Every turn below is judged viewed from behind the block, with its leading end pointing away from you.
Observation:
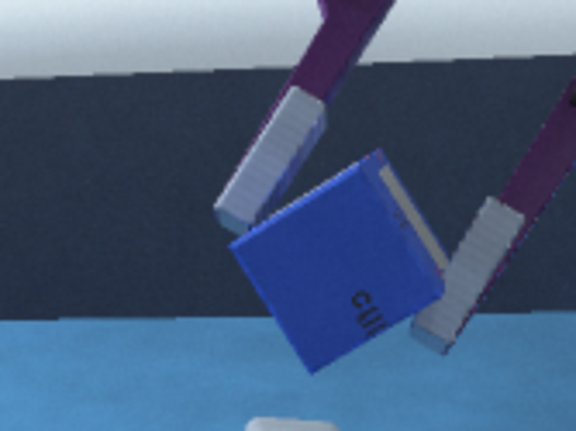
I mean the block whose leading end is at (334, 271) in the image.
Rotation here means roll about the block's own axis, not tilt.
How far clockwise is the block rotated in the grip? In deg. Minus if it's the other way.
-28.1
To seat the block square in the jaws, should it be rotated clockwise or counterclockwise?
Clockwise
